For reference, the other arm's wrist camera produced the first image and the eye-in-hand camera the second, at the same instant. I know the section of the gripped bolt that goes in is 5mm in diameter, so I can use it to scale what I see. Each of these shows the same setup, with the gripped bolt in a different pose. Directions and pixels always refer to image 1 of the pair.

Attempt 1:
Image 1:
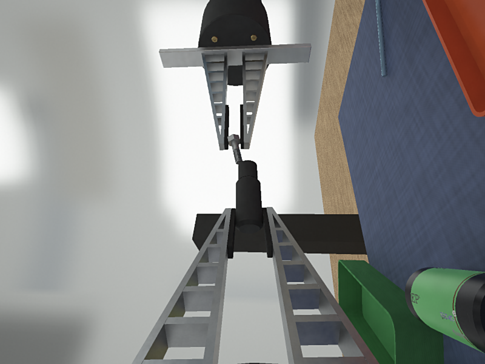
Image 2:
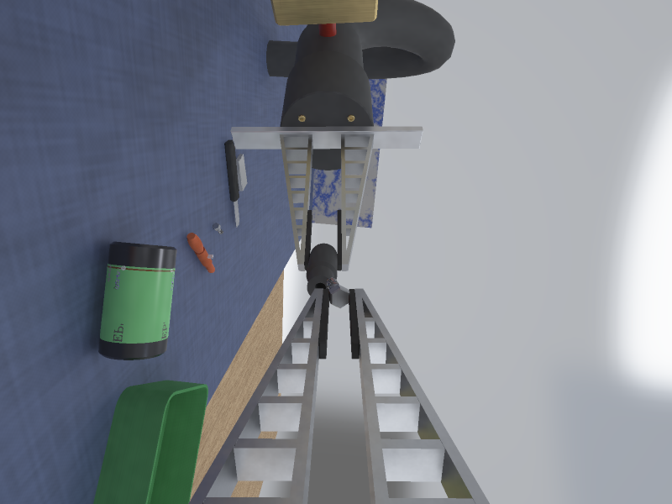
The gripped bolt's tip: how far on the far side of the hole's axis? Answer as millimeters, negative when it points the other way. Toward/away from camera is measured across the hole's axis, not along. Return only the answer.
-2.9

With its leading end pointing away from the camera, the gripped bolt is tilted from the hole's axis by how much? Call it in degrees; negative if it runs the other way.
6.0
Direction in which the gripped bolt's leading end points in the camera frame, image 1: [0.20, 0.85, -0.49]

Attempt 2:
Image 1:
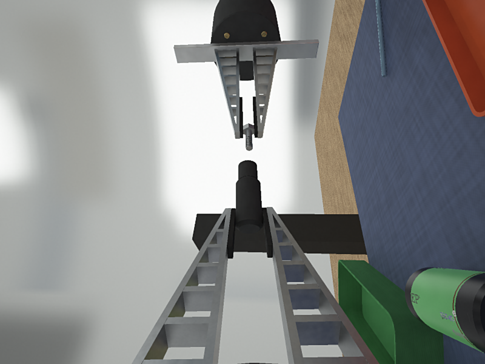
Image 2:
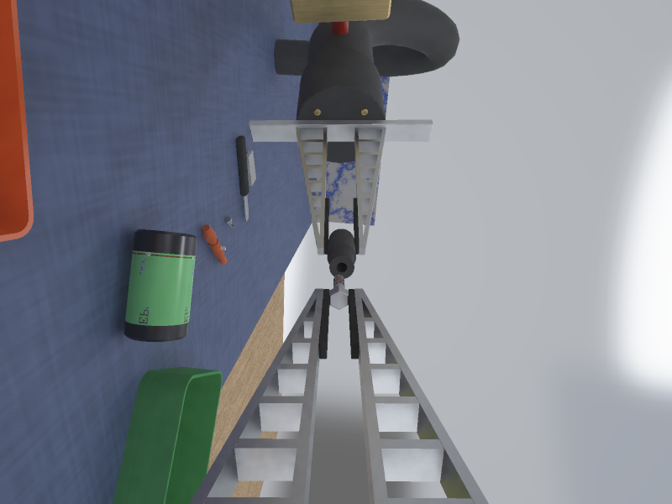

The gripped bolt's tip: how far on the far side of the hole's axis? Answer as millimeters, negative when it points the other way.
-0.2

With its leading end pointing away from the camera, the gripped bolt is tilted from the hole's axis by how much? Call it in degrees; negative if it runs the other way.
0.0
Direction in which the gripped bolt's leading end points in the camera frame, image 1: [0.01, 0.81, -0.59]

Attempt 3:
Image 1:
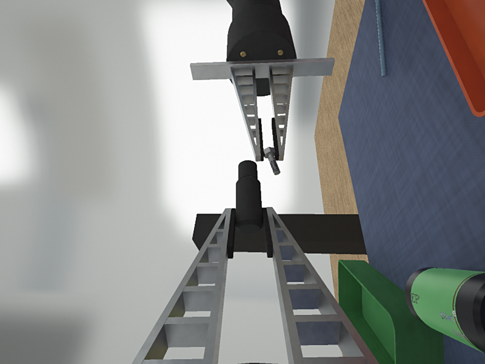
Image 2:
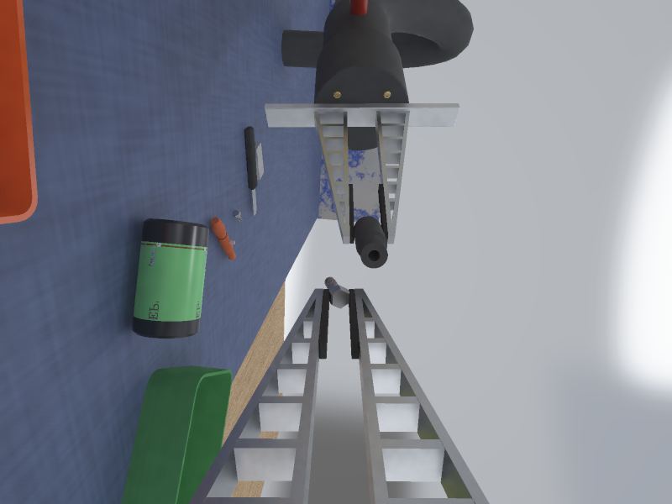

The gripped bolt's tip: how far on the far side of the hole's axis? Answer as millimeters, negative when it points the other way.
13.0

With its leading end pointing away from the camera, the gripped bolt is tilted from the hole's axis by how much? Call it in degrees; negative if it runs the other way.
5.0
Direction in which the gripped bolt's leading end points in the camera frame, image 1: [0.25, 0.82, -0.52]

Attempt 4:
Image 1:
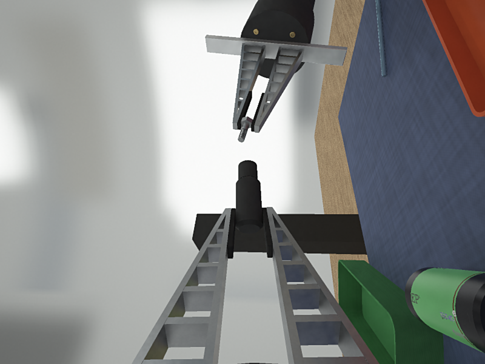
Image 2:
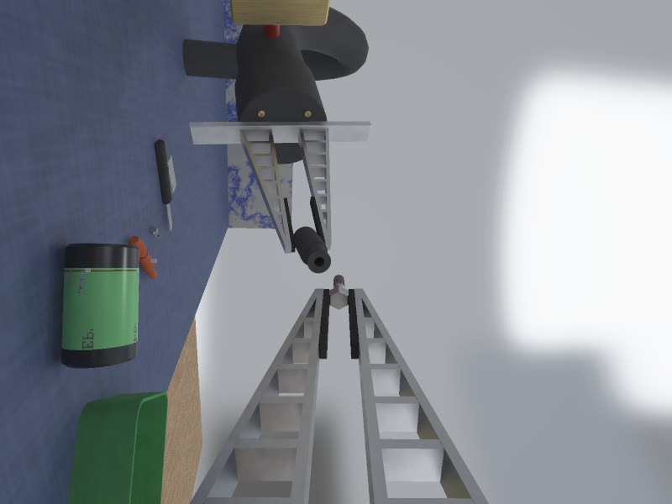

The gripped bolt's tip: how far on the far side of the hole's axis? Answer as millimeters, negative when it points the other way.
0.3

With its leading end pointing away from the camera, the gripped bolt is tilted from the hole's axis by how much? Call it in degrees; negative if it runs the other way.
-0.4
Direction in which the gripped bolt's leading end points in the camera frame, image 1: [-0.24, 0.78, -0.57]
